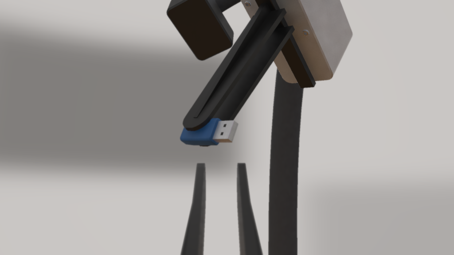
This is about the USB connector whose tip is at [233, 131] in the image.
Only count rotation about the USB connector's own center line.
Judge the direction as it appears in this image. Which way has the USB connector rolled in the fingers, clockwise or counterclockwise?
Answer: Counterclockwise
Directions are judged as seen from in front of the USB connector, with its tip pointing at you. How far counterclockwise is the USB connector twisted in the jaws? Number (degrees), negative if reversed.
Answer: 14
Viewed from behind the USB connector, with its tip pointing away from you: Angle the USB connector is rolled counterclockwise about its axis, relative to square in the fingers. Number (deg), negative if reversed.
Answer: -14
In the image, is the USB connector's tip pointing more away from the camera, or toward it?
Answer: Toward
